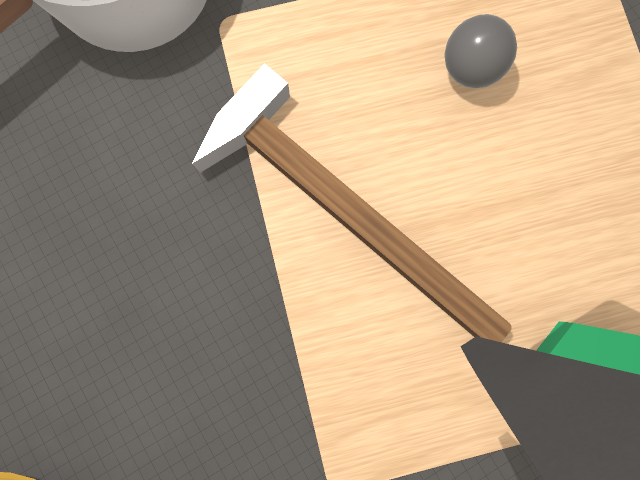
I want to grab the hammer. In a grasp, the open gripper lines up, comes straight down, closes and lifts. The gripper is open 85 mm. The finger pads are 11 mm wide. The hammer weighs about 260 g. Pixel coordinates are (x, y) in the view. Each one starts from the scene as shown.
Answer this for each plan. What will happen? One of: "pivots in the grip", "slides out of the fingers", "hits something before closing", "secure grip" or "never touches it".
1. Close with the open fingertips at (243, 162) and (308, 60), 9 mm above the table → secure grip
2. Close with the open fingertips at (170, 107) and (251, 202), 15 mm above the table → secure grip
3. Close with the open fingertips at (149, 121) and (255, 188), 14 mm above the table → secure grip
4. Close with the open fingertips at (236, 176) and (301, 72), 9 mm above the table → secure grip
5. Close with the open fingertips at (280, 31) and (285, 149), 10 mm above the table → hits something before closing
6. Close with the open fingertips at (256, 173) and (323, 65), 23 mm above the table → never touches it
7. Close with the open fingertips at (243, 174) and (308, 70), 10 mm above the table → secure grip
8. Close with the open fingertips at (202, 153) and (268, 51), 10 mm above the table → hits something before closing
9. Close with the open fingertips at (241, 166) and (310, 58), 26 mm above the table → never touches it
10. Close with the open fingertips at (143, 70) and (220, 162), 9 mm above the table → hits something before closing
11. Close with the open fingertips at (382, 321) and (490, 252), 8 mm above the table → pivots in the grip
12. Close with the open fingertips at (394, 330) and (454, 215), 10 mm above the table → pivots in the grip
